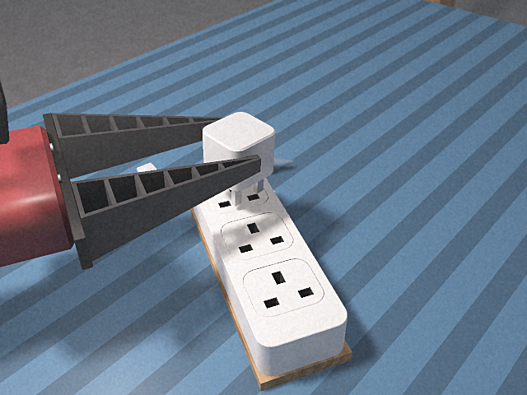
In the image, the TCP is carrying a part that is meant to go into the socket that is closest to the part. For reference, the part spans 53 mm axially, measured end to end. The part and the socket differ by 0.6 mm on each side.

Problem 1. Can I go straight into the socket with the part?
No. Swing the part's rear end 3° to the left, pivoting on its tip. Roll it 25° clockwise, as seen from its rear end. Shift the part 2.6 mm to the left and 2.7 mm further from the camera. Then guide it straight in.

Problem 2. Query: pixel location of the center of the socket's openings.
(235, 193)

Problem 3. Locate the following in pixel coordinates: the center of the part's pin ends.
(238, 191)

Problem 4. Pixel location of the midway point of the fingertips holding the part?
(244, 143)

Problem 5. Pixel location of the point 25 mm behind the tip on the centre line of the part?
(238, 163)

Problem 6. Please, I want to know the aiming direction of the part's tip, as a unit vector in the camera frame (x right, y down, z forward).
[-0.04, 0.77, 0.64]

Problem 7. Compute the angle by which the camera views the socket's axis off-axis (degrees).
51

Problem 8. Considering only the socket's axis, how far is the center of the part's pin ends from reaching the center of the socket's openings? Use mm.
3.4 mm

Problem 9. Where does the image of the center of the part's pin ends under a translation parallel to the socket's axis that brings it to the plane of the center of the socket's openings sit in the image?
(238, 195)

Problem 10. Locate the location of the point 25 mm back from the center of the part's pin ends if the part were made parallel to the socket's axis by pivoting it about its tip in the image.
(236, 164)
